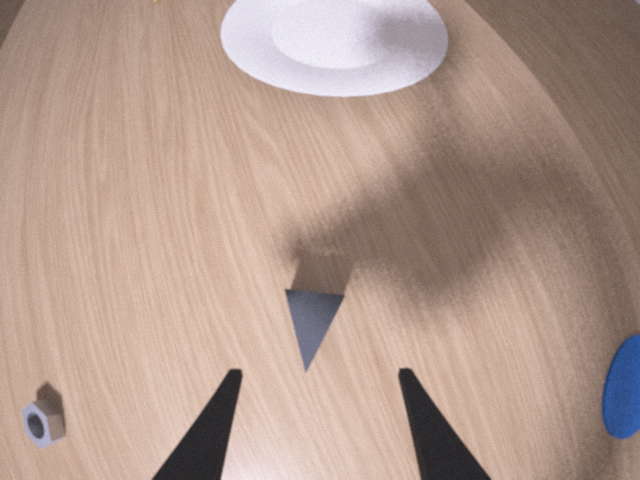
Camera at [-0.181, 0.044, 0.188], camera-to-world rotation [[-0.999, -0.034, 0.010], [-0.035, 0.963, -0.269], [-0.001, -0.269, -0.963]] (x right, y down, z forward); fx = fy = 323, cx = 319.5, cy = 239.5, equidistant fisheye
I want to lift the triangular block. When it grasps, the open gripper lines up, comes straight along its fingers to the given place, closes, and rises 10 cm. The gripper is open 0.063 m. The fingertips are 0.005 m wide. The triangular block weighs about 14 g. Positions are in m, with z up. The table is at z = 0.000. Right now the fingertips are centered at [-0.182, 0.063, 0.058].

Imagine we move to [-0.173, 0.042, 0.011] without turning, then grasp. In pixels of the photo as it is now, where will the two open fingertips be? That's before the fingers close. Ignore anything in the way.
[249, 322] and [363, 322]

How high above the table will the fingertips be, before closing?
0.011 m

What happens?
It's held firmly, and lifts cleanly.
